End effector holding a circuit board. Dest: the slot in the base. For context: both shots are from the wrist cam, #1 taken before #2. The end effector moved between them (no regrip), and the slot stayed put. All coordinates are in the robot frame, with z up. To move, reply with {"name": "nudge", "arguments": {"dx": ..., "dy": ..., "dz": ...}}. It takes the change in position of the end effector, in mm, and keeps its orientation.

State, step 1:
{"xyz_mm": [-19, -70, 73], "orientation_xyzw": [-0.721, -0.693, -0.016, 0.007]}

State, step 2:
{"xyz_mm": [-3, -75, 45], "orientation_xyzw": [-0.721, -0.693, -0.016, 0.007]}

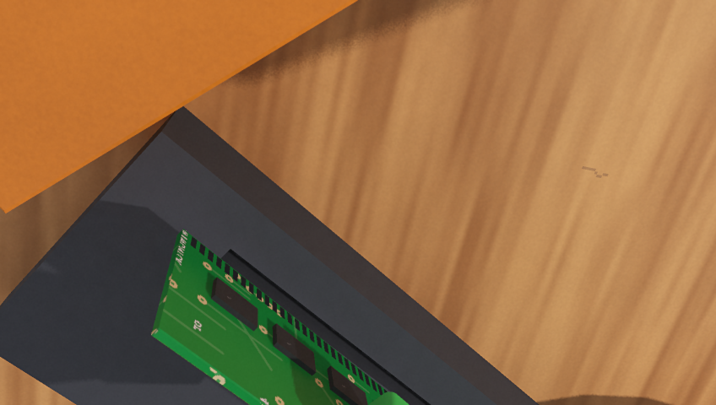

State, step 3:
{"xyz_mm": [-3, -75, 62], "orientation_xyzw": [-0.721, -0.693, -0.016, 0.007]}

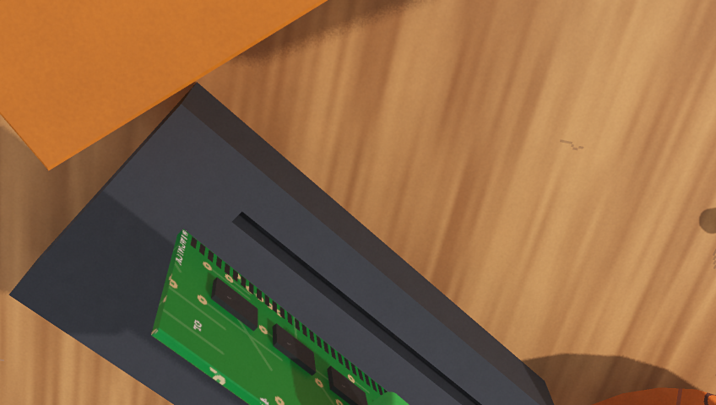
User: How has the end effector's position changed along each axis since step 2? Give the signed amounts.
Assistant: [0, 0, 17]
